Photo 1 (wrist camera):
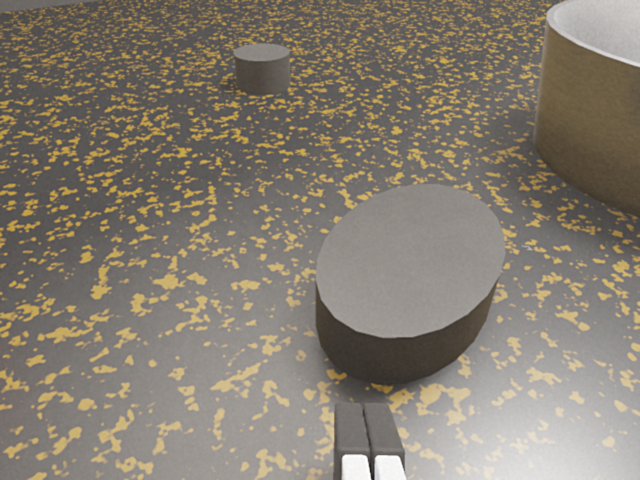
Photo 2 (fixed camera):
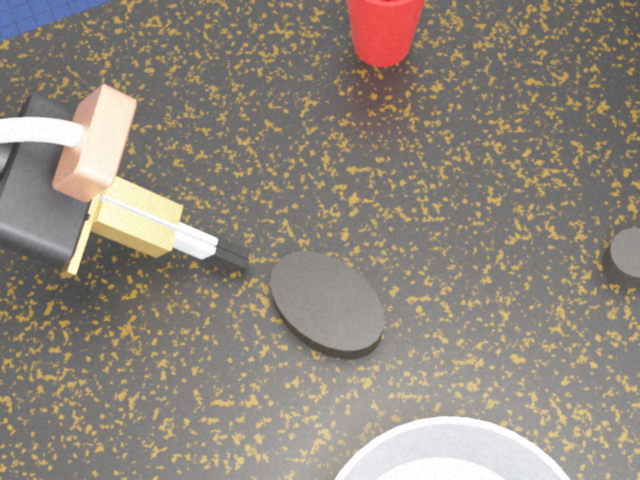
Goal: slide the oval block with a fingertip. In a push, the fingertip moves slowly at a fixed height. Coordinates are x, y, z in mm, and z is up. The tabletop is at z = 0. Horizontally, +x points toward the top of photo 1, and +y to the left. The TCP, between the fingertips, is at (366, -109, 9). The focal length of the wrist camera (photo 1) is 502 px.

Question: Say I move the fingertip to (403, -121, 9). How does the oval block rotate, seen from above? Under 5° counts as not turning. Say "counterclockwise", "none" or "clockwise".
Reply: none

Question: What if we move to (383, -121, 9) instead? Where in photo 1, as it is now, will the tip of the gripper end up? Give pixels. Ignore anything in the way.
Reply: (400, 389)
